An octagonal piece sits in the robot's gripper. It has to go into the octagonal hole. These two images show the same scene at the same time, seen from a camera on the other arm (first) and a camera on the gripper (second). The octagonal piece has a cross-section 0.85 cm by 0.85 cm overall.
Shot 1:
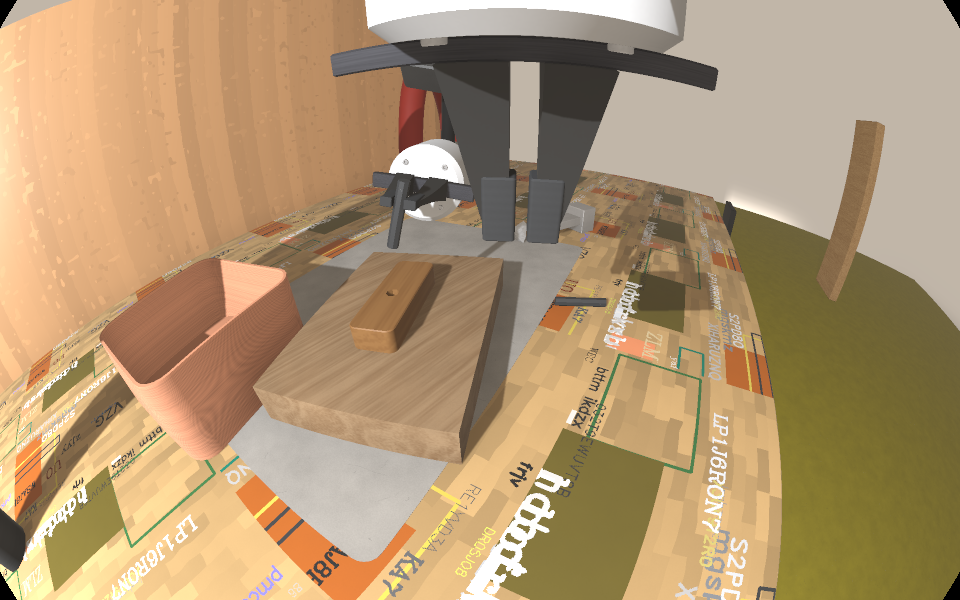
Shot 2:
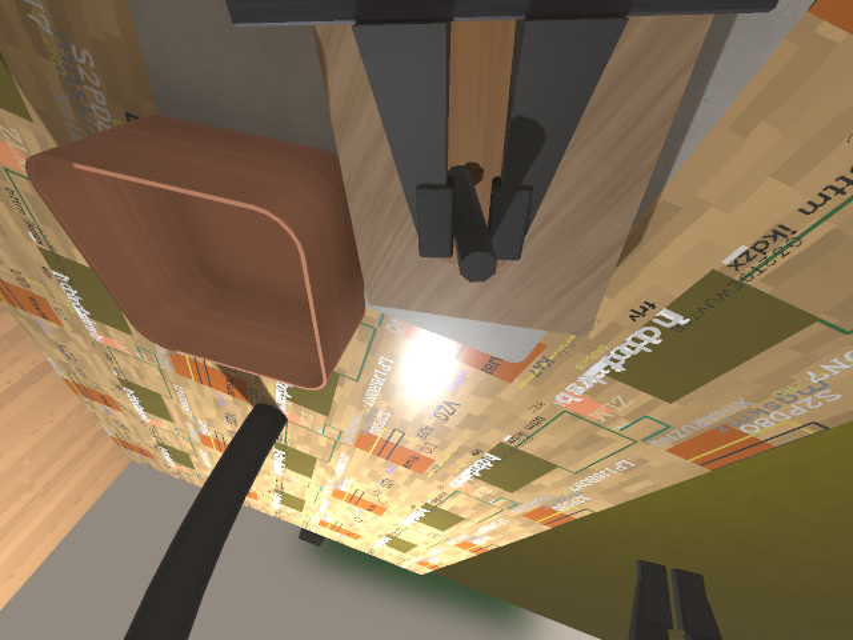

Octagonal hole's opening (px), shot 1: (392, 292)
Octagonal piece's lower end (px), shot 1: (392, 246)
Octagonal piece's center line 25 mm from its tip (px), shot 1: (397, 216)
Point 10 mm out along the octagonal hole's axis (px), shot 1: (390, 281)
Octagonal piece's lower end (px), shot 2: (457, 178)
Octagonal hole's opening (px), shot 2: (472, 173)
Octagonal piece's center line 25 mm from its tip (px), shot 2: (465, 212)
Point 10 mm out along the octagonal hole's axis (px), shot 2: (468, 183)
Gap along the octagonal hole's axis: 34.1 mm
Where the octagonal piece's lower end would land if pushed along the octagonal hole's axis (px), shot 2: (474, 144)
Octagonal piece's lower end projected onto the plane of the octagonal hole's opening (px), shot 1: (398, 285)

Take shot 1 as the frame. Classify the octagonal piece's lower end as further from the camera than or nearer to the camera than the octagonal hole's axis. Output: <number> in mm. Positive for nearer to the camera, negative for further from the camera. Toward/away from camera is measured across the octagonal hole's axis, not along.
-10.5

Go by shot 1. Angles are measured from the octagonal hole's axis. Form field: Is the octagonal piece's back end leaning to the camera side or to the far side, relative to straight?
The back end leans 7° to the camera side.

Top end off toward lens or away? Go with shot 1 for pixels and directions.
toward

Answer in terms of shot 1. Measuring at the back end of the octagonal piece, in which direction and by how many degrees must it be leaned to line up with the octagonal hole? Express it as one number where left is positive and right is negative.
+15°
